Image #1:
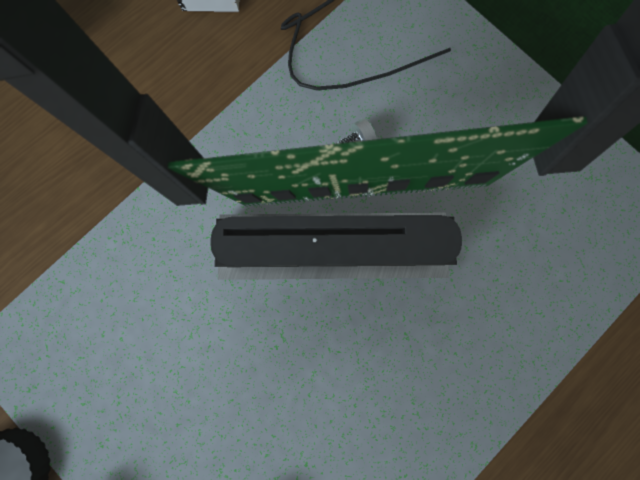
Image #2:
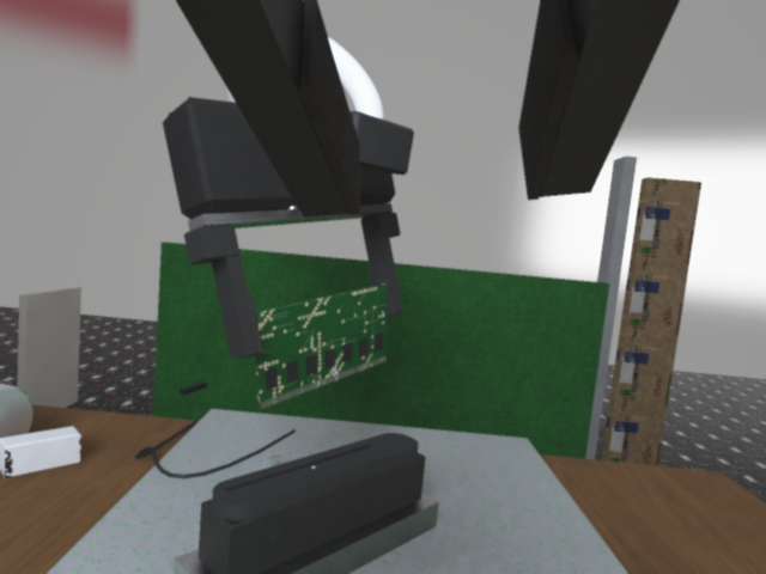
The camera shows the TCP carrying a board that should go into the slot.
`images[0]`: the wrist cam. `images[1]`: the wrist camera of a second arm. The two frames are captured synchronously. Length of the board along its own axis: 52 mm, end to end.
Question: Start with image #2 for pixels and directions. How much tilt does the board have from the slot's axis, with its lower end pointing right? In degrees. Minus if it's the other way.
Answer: 6
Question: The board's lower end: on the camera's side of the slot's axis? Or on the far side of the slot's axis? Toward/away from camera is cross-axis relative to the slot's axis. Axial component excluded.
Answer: far side
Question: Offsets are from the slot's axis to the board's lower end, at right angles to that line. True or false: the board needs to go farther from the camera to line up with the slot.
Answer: False
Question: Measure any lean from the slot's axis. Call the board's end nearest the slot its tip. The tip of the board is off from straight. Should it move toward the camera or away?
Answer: toward
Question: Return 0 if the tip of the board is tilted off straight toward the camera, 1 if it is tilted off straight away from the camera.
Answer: 1
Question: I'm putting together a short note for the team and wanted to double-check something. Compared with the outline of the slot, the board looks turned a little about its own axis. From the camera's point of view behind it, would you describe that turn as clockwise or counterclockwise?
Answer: Counterclockwise
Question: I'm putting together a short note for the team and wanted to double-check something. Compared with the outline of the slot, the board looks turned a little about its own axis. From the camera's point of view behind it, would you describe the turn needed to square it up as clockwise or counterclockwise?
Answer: Clockwise
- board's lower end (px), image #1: [359, 195]
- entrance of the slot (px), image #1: [314, 231]
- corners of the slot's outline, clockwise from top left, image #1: [224, 228], [404, 227], [404, 234], [224, 235]
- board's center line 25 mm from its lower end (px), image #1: [358, 177]
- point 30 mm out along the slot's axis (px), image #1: [313, 222]
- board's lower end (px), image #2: [329, 382]
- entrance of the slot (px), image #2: [308, 464]
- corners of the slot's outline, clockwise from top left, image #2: [224, 487], [369, 443], [373, 445], [228, 491]
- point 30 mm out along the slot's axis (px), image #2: [312, 412]
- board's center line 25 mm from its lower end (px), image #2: [328, 342]
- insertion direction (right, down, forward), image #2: [-0.09, 0.99, 0.10]
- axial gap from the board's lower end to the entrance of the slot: 42.1 mm
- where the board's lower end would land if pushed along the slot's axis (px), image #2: [324, 450]
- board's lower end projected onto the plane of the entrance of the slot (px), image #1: [349, 214]
